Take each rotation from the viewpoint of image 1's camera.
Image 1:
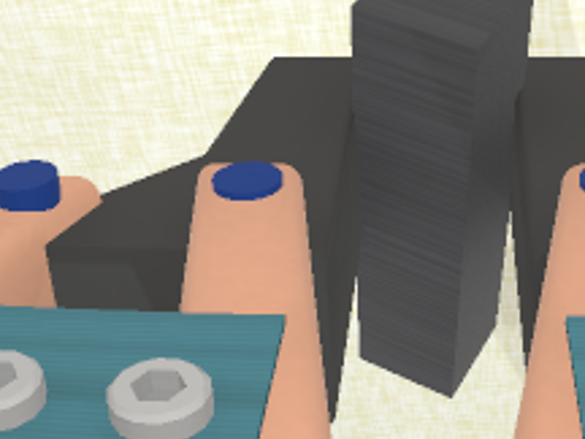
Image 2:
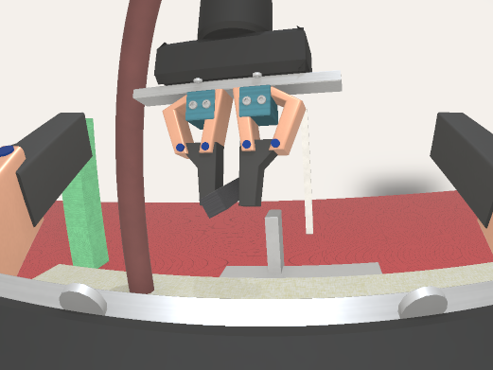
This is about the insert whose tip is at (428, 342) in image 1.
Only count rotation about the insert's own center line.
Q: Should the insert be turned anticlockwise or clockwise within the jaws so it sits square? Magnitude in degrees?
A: 26° anticlockwise

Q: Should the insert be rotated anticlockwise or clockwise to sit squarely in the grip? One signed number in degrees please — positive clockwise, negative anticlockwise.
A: -26
